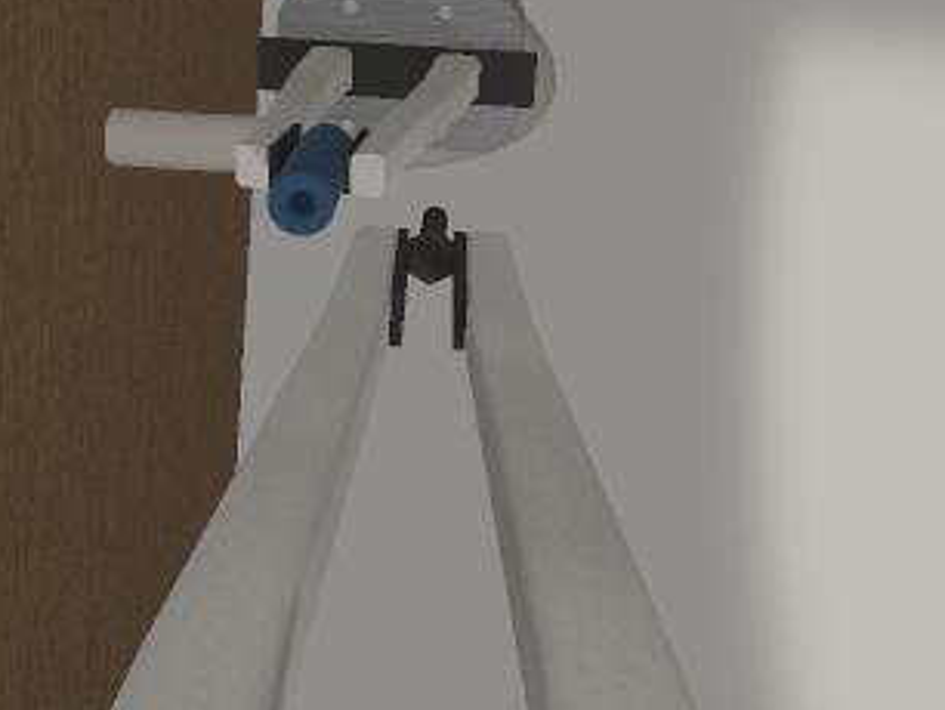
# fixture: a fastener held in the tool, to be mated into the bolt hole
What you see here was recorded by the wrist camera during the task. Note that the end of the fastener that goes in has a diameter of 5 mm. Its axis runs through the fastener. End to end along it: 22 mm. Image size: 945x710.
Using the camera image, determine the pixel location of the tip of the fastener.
(435, 217)

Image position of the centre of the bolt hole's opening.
(300, 205)

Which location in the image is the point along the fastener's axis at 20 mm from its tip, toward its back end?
(430, 259)

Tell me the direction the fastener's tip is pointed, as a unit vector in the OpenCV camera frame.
[0.07, -0.31, 0.95]

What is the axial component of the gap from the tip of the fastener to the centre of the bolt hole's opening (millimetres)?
5.6 mm

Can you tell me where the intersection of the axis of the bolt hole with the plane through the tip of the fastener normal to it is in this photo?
(295, 214)

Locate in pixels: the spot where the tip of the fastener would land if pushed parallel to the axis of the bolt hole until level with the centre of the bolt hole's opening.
(435, 207)

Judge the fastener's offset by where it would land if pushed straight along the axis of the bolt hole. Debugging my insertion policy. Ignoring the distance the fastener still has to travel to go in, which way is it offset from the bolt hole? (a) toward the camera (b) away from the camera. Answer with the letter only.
a

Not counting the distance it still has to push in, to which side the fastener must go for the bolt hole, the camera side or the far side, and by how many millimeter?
To the far side, 6.9 mm.
